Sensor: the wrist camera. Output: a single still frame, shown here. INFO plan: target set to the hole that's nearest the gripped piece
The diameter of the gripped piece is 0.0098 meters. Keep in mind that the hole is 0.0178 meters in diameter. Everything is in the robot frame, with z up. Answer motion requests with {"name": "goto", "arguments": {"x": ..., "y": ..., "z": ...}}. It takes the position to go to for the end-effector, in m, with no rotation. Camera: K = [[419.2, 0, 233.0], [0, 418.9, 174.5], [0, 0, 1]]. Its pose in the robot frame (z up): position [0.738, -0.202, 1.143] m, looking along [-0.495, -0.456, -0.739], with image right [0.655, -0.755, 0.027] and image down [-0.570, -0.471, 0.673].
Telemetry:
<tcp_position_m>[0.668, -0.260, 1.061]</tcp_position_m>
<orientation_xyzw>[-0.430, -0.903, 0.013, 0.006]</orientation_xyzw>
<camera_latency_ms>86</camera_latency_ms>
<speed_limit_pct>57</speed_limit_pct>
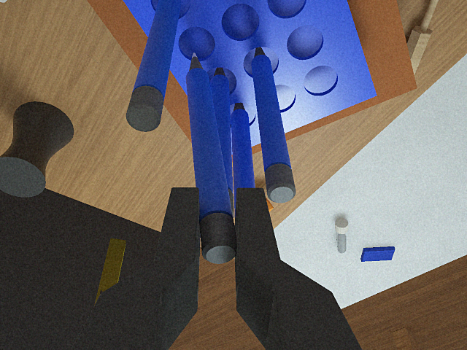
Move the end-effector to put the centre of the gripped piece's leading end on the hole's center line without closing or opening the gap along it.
{"name": "goto", "arguments": {"x": 0.669, "y": -0.261, "z": 1.061}}
